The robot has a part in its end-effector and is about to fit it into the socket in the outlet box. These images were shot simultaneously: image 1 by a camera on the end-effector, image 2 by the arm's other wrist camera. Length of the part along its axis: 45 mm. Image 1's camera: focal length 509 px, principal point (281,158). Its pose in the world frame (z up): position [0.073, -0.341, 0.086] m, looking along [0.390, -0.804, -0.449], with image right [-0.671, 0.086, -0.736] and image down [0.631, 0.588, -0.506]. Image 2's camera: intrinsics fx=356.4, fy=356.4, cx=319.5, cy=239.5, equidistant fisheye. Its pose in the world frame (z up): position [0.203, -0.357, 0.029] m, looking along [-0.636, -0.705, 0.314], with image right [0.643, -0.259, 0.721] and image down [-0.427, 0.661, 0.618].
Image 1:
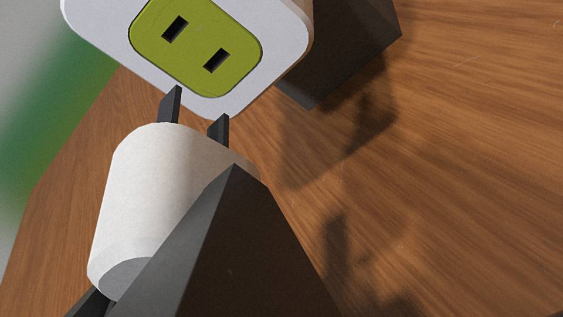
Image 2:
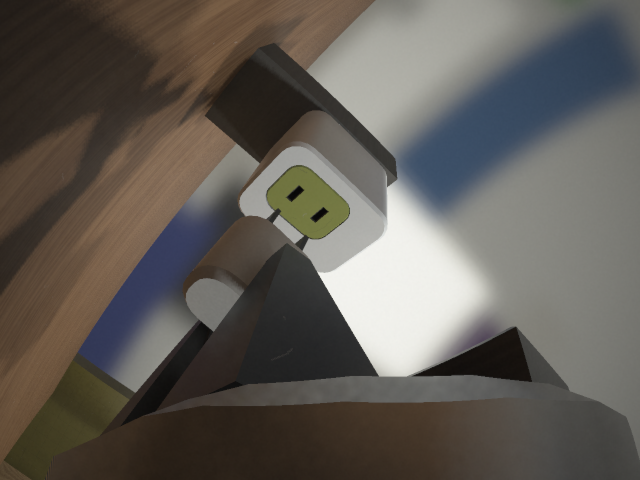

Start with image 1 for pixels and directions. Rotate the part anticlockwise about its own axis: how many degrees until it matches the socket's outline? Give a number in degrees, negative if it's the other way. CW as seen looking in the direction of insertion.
0
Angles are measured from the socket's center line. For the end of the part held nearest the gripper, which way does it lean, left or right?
right
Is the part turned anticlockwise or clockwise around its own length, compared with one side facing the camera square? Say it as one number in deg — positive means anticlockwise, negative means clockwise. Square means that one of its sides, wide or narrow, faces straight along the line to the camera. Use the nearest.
-32
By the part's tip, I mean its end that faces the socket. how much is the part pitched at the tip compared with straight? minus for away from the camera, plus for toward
+3°
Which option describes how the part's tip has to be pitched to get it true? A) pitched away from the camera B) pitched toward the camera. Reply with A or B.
A
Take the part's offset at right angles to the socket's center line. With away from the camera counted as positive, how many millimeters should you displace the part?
-2 mm
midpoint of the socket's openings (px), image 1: (196,45)
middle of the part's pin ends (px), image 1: (195,107)
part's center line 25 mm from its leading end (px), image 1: (187,196)
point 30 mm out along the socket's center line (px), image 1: (174,121)
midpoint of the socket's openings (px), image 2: (307,204)
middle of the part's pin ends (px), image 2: (287,227)
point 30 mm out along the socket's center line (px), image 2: (290,251)
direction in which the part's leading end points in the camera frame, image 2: [0.22, -0.51, 0.83]
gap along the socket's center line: 21 mm
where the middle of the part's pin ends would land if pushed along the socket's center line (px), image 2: (300,196)
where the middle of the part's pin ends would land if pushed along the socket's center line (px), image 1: (207,56)
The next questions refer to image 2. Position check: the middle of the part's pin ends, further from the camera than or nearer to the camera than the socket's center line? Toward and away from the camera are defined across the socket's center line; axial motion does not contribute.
nearer
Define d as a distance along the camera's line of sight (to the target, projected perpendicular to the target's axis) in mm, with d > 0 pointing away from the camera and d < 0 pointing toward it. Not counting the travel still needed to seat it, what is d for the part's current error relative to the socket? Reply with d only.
-2
